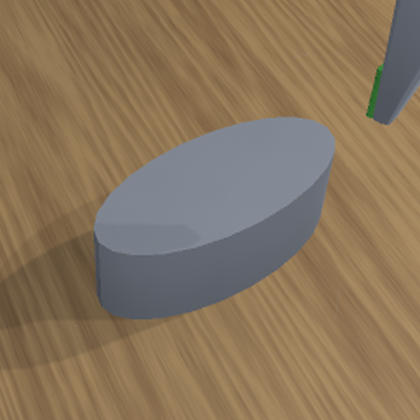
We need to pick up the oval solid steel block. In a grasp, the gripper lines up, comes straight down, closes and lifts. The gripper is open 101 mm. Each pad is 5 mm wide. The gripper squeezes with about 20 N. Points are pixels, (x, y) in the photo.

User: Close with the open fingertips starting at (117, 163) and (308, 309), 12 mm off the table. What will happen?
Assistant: It's held firmly, and lifts cleanly.
